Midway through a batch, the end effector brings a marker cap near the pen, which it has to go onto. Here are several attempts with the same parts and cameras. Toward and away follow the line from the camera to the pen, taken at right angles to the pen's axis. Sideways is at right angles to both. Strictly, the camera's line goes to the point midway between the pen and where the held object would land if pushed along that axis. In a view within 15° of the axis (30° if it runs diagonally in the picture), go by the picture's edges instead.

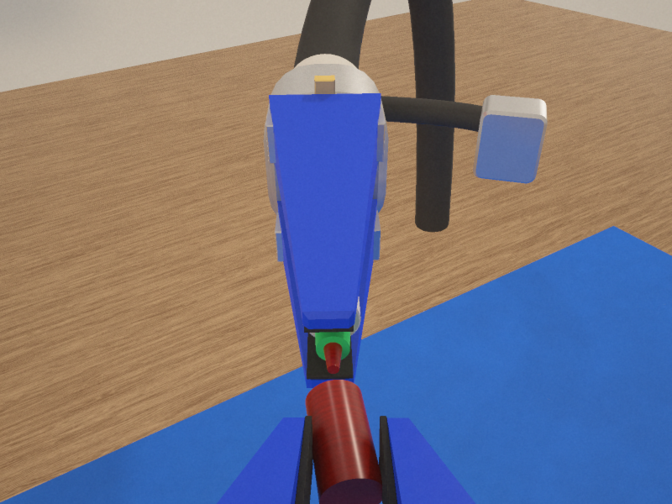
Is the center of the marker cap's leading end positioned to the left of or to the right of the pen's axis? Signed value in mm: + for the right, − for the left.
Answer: 0
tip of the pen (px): (333, 369)
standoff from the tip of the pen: 9 mm

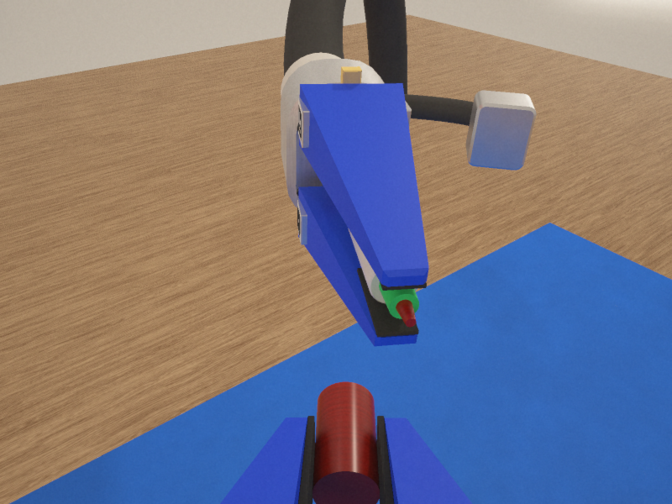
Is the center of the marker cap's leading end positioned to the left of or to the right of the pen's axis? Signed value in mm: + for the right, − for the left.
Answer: -26
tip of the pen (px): (410, 322)
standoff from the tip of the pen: 26 mm

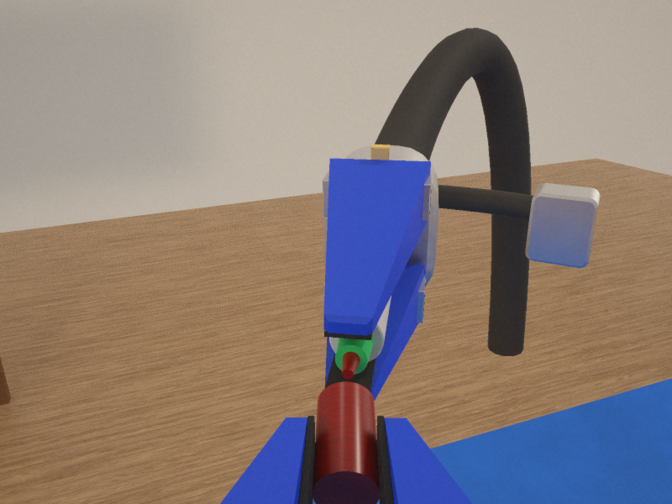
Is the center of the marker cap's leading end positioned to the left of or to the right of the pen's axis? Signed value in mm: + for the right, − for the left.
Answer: +1
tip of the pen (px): (347, 374)
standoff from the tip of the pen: 12 mm

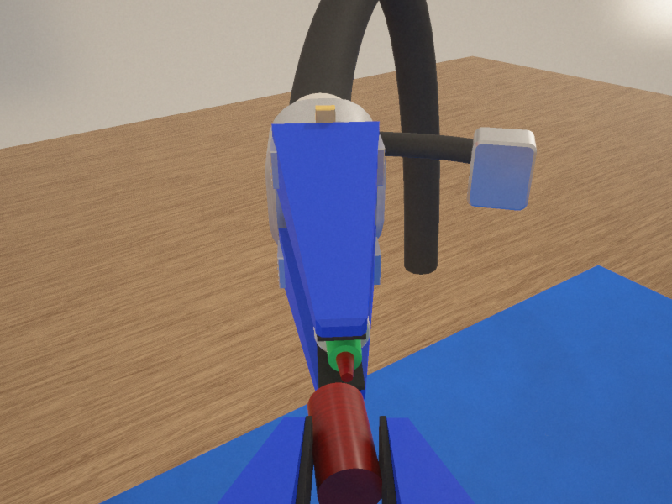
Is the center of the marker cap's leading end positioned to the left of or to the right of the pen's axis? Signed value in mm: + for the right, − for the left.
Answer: -4
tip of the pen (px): (347, 377)
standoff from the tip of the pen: 8 mm

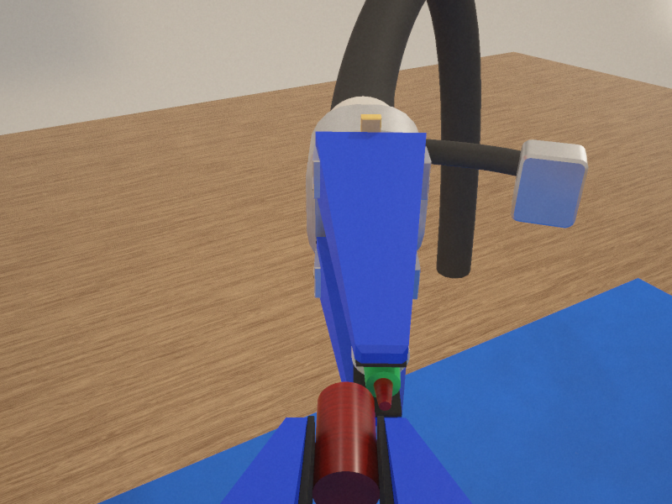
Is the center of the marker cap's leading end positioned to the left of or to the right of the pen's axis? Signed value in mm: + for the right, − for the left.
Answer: -11
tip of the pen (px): (384, 406)
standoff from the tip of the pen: 0 mm

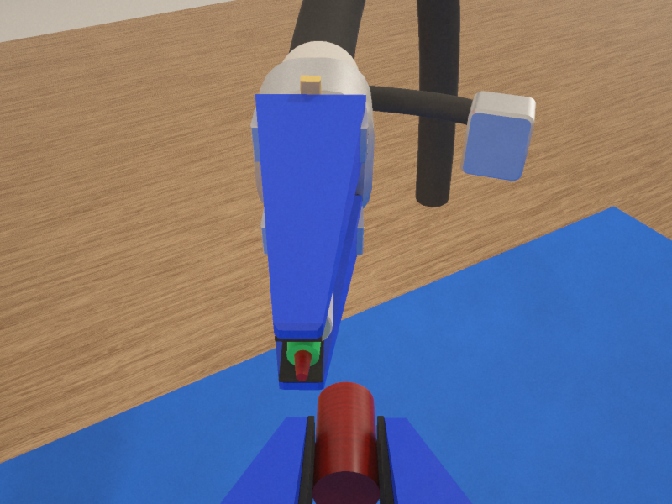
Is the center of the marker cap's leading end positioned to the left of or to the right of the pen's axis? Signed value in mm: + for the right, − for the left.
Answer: +13
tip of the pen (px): (301, 377)
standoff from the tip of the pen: 14 mm

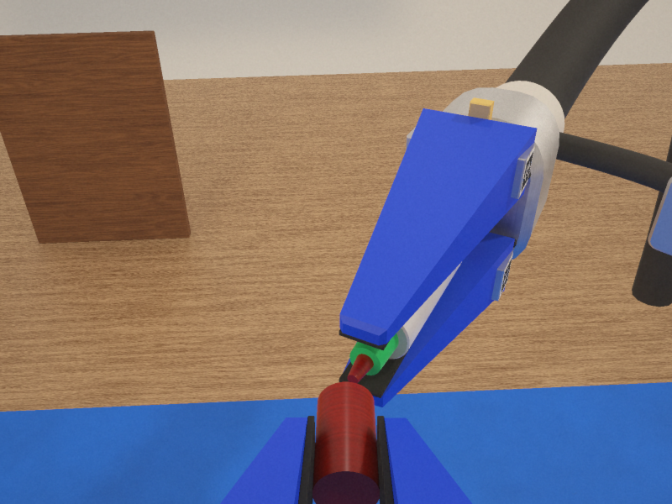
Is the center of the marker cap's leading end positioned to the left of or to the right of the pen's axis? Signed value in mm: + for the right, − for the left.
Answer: +2
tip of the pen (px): (352, 379)
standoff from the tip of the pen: 8 mm
